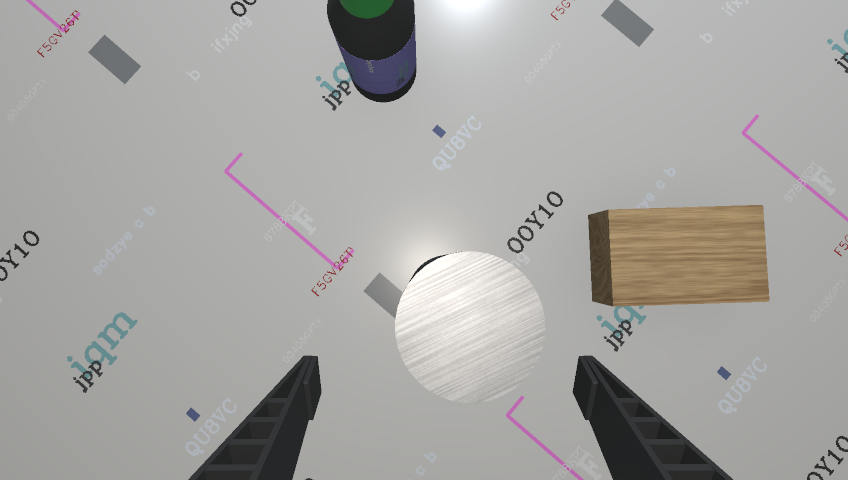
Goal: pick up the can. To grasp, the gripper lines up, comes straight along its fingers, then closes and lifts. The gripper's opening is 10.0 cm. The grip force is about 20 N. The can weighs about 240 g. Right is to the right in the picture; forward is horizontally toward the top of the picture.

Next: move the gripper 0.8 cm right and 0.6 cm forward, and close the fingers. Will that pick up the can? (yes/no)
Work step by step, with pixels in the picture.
Open fingertips: (340, 357) and (594, 357)
Their height above the table: 11.6 cm
Way in: clear.
The fingers overlap it by 2.1 cm from their tips.
Width at the pads: 5.0 cm
Once gripped, the pads press on it about 20° from head-on.
Weight: about 240 g
Center of mass: (455, 305)
The pads can hold that.
Answer: yes
